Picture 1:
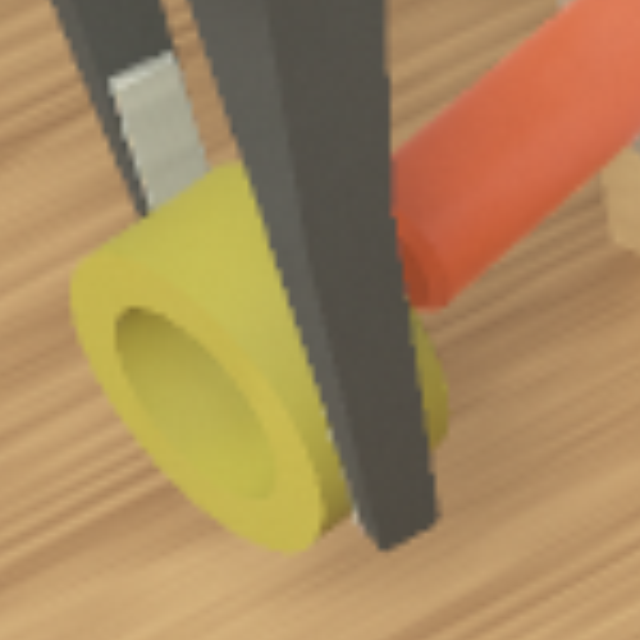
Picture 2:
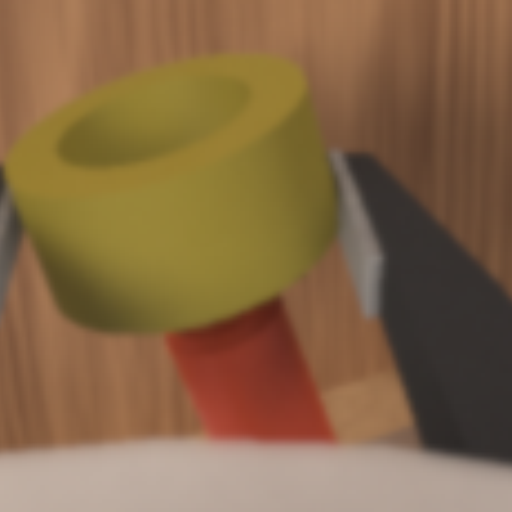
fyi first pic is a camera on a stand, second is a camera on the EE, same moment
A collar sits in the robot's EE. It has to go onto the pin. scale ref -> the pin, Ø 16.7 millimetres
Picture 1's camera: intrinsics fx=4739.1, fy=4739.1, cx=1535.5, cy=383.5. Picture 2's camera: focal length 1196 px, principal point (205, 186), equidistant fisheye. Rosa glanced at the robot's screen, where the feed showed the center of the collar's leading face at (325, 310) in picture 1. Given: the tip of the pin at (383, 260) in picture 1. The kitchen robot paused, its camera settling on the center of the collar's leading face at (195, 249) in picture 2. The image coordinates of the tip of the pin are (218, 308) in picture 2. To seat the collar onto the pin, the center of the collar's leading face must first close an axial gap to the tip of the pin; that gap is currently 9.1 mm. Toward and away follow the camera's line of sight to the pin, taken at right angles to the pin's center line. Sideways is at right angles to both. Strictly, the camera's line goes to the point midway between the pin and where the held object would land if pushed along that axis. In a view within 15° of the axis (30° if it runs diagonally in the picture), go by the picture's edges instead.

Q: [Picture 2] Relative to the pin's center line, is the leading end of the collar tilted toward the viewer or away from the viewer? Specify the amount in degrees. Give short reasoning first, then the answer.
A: Leading end at (195, 249)
10 mm back along its center line: (172, 180)
If it were straight, that would be at (167, 182)
The difference has a component of 1.0 px toward the viewer
At about 2.93 px/mm, that's 1.0 / 2.93 = 0.3 mm
Its back end leans asin(0.3 / 10) = 2° that way, so its leading end points away from the viewer
=> 2° away
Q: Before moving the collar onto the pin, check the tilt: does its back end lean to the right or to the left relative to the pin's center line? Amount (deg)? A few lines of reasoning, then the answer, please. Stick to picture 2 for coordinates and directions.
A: Leading end at (195, 249)
10 mm back along its center line: (172, 180)
If it were straight, that would be at (167, 182)
The difference has a component of 5.9 px to the right
At about 7.97 px/mm, that's 5.9 / 7.97 = 0.7 mm
Its back end leans asin(0.7 / 10) = 4° that way, so its leading end points to the left
=> 4° right
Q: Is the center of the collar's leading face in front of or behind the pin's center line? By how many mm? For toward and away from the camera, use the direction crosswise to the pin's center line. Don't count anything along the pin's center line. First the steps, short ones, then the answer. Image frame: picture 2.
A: Picture 2: leading end at (195, 249), pin at (218, 308)
Picture 1: leading end at (325, 310), pin at (383, 260)
Let g be the gap along the axis, d the offset away from picture 2's camera, and s the offset to the right in picture 2
s ≈ 0.1 mm
In picture 2 it looks 8.1 mm out along the axis: 0.88 g + 0.47 d = 8.1
In picture 1 it looks 0.1 mm across the axis (down is positive): 0.72 d - 0.69 s = 0.1
Solving: g = 9.1 mm, d = 0.2 mm
=> 0.2 mm behind
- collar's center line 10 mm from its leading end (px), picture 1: (256, 360)
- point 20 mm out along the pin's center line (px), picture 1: (256, 369)
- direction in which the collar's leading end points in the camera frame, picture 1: [0.61, -0.56, 0.57]
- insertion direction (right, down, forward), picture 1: [0.55, -0.61, 0.58]
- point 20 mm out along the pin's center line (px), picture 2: (163, 176)
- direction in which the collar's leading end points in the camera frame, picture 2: [0.27, 0.87, 0.41]
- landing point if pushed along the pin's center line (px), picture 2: (219, 307)
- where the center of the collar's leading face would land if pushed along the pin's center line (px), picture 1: (382, 261)
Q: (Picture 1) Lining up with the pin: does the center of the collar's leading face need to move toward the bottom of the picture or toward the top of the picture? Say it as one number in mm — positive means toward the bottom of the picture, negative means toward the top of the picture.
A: -0.1
